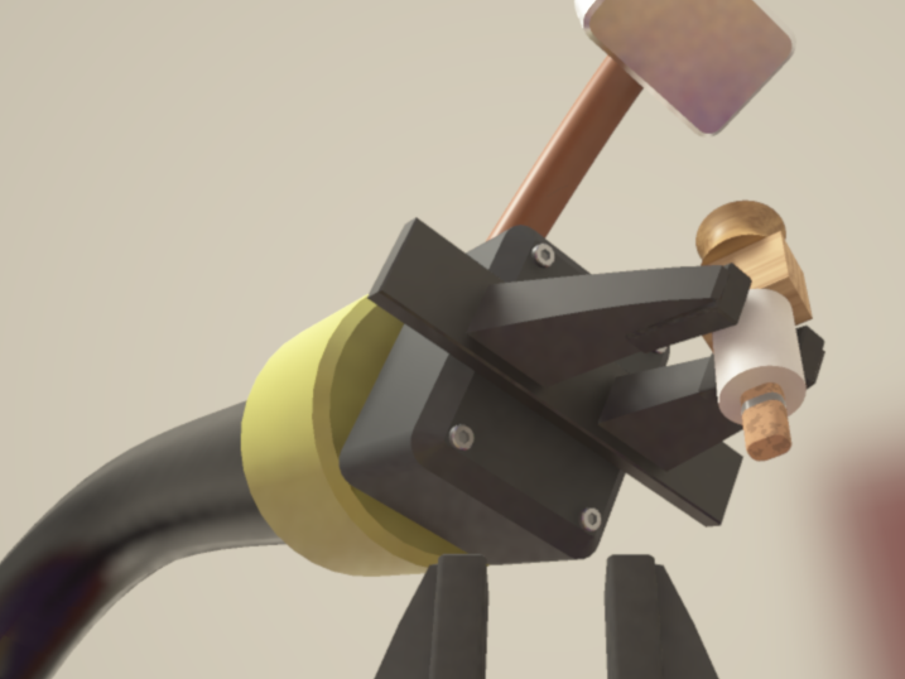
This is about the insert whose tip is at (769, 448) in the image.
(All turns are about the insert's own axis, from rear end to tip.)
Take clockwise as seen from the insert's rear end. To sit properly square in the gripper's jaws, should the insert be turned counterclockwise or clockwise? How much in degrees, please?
clockwise, 17 degrees

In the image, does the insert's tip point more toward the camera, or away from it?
toward
